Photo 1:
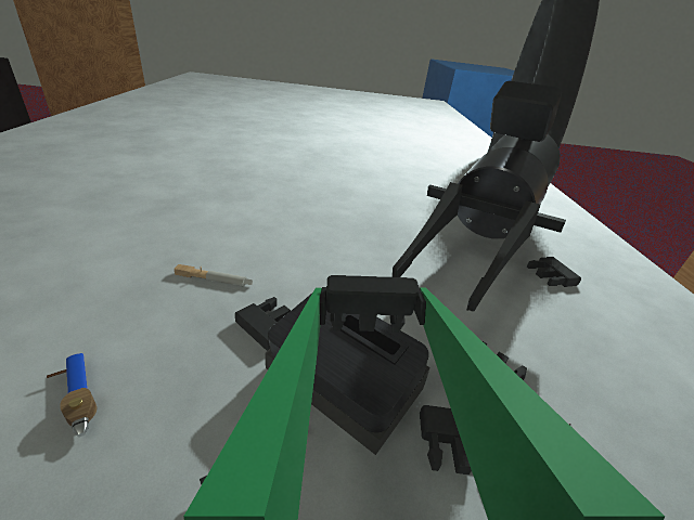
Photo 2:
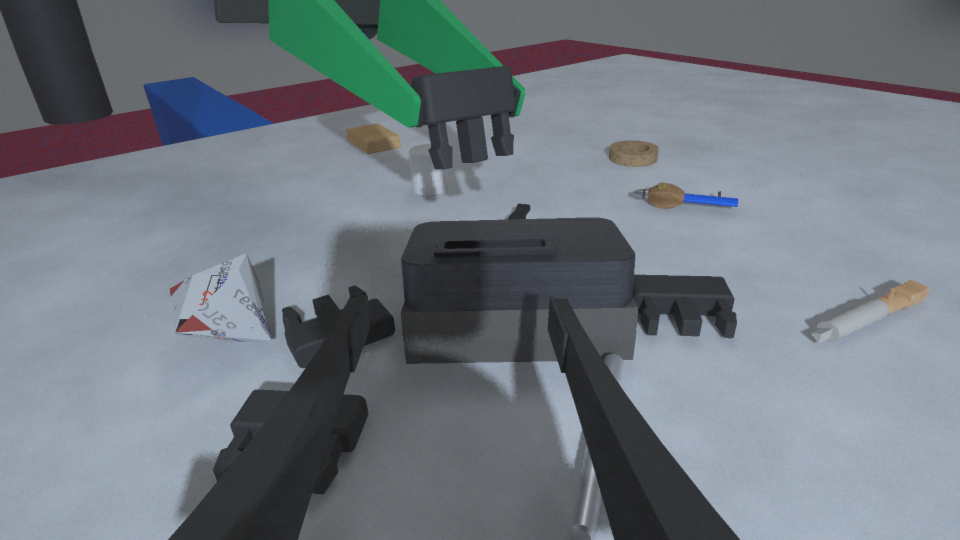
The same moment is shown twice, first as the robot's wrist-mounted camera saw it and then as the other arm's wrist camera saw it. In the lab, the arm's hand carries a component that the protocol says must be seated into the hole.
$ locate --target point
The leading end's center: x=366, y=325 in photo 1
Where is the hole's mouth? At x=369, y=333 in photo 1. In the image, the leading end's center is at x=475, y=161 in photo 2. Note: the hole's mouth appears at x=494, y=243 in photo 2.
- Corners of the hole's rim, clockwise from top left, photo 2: x=445, y=241, x=544, y=238, x=546, y=246, x=443, y=249
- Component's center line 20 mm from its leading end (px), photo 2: x=467, y=109
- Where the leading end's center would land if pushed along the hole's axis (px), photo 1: x=363, y=357
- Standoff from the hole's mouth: 29 mm
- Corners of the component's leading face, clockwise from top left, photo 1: x=334, y=317, x=398, y=319, x=399, y=332, x=333, y=330
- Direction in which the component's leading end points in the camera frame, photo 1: [-0.05, 0.67, 0.74]

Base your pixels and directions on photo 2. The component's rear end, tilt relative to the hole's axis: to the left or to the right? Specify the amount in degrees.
6° left

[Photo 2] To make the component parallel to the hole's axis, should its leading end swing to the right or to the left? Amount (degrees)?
6° left
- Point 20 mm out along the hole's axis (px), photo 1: x=371, y=311
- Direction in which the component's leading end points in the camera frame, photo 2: [0.14, 0.95, 0.29]

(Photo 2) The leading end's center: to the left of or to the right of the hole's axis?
Left
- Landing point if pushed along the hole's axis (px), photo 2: x=477, y=231

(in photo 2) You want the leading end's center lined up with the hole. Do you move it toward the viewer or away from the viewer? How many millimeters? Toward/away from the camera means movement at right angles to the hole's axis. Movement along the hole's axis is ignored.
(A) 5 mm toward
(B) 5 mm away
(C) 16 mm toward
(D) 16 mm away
C

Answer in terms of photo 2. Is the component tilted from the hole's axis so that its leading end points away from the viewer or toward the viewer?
Toward

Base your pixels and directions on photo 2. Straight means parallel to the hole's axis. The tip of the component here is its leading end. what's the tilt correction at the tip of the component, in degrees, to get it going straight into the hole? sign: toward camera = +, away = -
-5°

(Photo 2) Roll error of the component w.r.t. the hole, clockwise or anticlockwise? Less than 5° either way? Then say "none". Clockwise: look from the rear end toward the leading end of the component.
Anticlockwise

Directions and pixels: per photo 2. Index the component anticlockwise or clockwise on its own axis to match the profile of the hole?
Clockwise
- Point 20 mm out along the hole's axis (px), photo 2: x=493, y=192

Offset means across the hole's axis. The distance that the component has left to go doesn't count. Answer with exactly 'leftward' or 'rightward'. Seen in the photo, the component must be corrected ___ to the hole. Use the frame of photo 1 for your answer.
rightward

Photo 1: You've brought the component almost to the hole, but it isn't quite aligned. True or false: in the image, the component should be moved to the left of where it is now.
False
